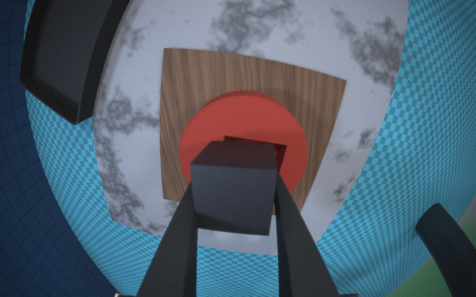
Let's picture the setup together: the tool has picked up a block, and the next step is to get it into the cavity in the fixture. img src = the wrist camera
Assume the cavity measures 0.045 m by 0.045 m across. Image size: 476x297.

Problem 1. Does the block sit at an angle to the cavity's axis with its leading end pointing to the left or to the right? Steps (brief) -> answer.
Leading end at [241, 170]
30 mm back along its center line: [235, 192]
If it were straight, that would be at [241, 197]
The difference has a component of 5.6 px to the left
At about 1.72 px/mm, that's 5.6 / 1.72 = 3.3 mm
Its back end leans asin(3.3 / 30) = 6° that way, so its leading end points to the right
Answer: Right

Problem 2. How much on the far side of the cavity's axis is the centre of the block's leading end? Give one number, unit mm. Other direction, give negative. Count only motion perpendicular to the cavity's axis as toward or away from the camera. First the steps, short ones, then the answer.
Leading end at [241, 170], cavity at [250, 167]
Gap along the axis ≈ 5.0 mm
Pushed straight in, it lands at [241, 167]
Its miss has a component of 1.0 px nearer to the camera
Scale that way ≈ 1.15 px/mm
Offset = 1.0 / 1.15 = 0.9 mm
Answer: -0.9

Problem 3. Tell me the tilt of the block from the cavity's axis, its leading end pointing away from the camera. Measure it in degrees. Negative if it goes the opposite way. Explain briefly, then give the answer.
If it were straight, the block would be seen about 32° from end-on
It's seen about 26° from end-on
Its back end leans 32 - 26 = 6° nearer to the camera, so its leading end points further from the camera
Answer: 6

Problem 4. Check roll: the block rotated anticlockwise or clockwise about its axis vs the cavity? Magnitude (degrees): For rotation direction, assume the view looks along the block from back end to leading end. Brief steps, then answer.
Across its leading end, its midline runs from [212, 168] to [271, 172]
Matched to the cavity, that would run from [212, 164] to [270, 176]
So it's rolled about 9° anticlockwise
Answer: 9° anticlockwise
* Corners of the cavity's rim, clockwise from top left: [224, 135], [287, 145], [272, 194], [217, 187]
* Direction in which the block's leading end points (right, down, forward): [0.14, -0.32, 0.94]
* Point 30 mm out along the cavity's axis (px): [252, 193]
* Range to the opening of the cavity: 14.2 cm
